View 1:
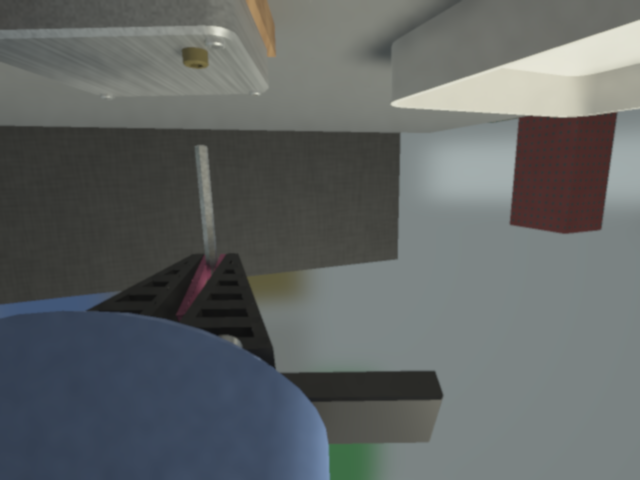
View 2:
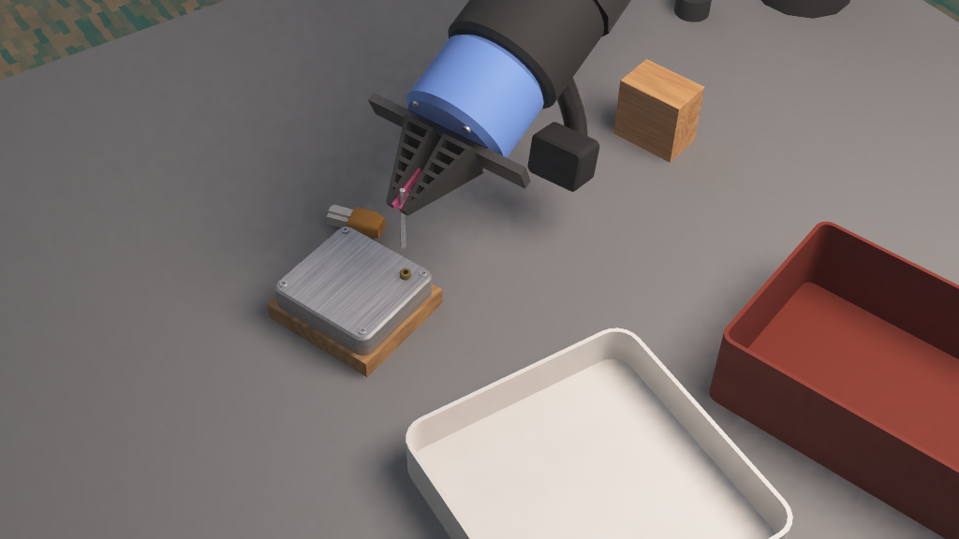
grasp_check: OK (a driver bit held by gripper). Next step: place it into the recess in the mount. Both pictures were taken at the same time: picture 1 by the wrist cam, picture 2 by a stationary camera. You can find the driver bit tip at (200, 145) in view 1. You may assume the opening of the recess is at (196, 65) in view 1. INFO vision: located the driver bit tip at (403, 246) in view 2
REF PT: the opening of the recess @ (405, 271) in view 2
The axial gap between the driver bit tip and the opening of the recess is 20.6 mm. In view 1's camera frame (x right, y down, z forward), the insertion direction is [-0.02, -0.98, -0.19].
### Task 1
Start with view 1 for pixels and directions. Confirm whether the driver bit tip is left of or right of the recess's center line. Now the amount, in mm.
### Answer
0 mm
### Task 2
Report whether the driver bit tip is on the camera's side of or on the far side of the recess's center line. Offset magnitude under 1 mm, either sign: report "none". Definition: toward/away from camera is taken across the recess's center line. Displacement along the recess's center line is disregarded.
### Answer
none
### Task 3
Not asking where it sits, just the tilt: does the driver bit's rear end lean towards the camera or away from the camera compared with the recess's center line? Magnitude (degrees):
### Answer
1° towards
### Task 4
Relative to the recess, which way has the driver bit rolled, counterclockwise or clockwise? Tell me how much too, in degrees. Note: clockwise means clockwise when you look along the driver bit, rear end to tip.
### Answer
Unclear from this view: somewhere between 20° clockwise and 17° counterclockwise. I'd look again from closer, or from another side.
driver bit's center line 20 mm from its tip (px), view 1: (207, 217)
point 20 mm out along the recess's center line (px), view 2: (404, 247)
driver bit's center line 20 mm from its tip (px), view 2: (402, 221)
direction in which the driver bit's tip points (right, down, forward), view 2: [-0.04, 0.68, 0.73]
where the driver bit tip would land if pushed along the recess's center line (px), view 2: (404, 271)
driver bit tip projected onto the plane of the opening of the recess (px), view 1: (194, 66)
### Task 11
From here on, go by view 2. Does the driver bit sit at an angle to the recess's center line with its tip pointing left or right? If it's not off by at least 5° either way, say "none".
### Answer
none
